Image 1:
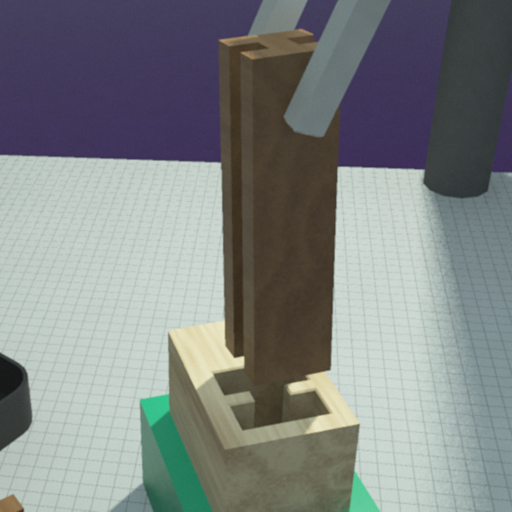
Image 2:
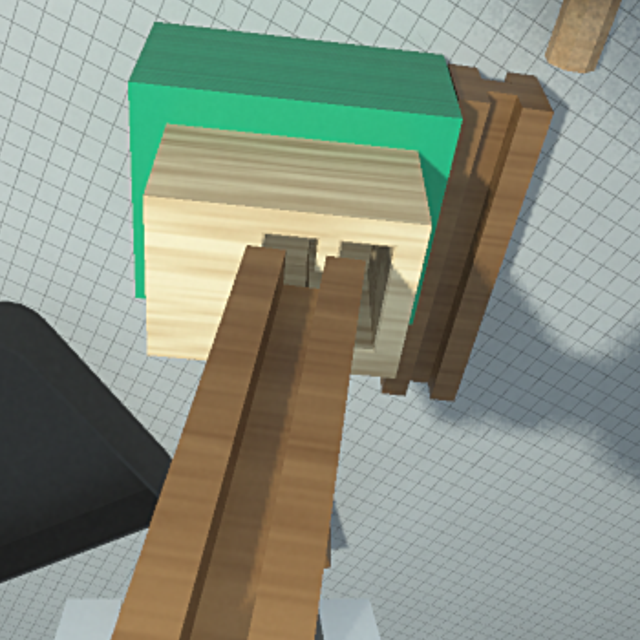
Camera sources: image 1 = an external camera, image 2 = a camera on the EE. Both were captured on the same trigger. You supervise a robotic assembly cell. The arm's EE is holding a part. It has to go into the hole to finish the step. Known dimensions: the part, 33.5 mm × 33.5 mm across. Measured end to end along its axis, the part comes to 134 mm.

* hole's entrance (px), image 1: (269, 391)
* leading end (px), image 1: (276, 357)
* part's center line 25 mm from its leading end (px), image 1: (276, 305)
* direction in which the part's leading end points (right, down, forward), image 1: [0.08, 0.90, 0.42]
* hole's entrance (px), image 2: (322, 296)
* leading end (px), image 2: (301, 303)
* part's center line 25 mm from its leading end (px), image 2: (289, 354)
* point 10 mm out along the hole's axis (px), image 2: (322, 315)
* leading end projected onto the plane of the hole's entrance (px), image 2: (302, 280)
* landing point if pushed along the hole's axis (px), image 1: (275, 379)
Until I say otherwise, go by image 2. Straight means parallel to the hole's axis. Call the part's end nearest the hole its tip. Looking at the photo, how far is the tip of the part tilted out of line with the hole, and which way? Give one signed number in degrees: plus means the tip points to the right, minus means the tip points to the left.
6°
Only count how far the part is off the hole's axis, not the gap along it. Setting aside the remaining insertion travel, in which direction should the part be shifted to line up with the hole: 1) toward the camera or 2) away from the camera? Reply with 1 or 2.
2
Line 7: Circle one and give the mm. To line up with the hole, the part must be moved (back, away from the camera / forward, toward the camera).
Back, away from the camera, 5.7 mm
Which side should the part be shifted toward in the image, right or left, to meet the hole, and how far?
Right, 6.1 mm
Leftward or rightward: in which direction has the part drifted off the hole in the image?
Leftward
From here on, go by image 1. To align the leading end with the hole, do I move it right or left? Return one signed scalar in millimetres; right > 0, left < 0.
-2.0
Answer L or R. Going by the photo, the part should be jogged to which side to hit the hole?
L
